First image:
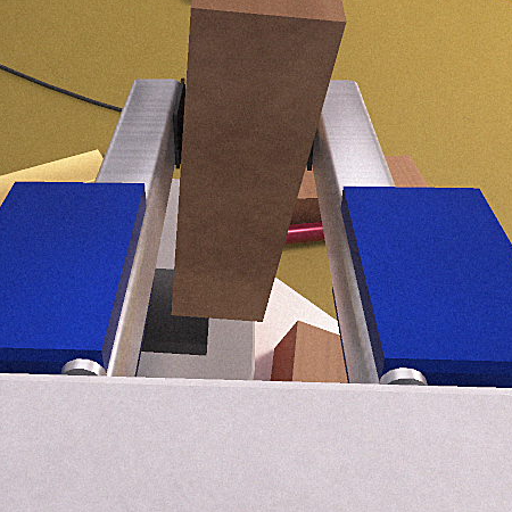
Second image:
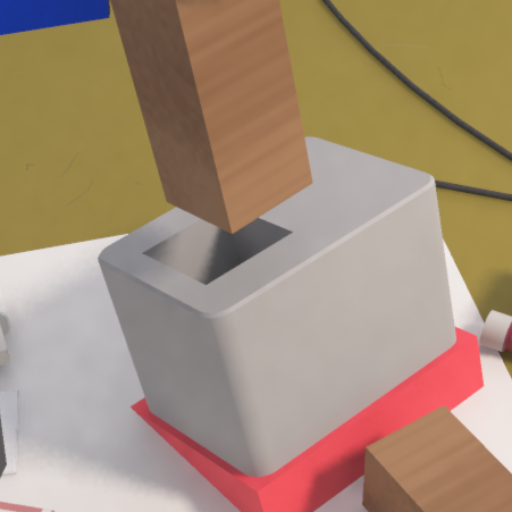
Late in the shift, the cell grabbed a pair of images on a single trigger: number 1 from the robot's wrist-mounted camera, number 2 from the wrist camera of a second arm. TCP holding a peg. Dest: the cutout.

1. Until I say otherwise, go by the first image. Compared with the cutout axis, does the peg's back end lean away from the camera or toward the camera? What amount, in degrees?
toward, 1°

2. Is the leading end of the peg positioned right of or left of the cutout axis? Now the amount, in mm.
right, 18 mm

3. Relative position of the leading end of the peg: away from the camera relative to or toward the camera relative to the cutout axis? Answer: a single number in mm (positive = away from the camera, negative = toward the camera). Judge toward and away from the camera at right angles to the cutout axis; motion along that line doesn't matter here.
-2

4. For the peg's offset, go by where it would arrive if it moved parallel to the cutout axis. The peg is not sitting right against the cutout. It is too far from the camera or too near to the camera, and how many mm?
Too near to the camera, by 2 mm.

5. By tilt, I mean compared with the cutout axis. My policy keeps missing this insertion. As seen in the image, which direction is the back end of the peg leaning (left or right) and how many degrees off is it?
Right, 3 degrees

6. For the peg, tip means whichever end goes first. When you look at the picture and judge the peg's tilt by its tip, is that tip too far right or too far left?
The tip is too far left.

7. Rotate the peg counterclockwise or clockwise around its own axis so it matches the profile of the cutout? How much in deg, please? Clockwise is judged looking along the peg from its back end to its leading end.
clockwise, 1°
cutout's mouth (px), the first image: [163, 308]
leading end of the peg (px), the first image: [218, 278]
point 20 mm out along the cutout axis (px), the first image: [161, 276]
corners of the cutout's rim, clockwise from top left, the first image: [125, 266], [212, 271], [206, 355], [109, 349]
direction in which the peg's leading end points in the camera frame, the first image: [-0.08, 0.72, 0.69]
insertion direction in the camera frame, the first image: [-0.03, 0.74, 0.68]
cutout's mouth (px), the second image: [216, 242]
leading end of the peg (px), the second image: [239, 192]
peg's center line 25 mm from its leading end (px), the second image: [218, 105]
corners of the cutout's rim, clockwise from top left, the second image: [141, 253], [226, 204], [293, 232], [205, 285]
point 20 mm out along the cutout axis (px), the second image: [199, 179]
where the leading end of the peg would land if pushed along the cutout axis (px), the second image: [256, 260]
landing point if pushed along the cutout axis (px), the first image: [216, 311]

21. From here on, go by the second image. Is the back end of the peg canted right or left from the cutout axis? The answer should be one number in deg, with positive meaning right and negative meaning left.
1

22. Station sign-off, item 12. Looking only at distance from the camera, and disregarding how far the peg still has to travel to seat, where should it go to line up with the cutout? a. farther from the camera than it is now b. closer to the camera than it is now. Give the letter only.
a

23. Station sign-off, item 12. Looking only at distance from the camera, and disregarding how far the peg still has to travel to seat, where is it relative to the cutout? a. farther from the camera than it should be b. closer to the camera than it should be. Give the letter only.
b
